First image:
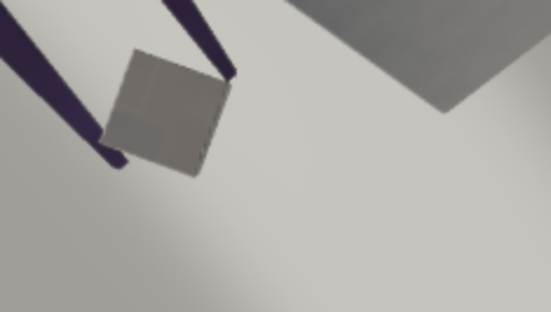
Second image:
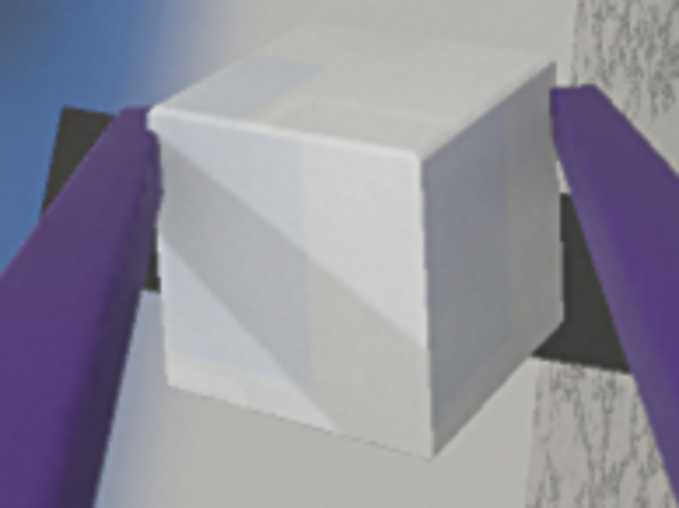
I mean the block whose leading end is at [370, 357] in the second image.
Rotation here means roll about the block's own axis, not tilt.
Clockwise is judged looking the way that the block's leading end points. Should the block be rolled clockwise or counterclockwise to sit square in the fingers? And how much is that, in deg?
31° counterclockwise
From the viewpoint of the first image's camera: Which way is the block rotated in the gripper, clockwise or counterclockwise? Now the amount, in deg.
31° counterclockwise
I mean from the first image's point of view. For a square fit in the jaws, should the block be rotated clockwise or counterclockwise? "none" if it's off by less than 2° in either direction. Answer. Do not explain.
clockwise
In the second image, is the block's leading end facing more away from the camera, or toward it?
away
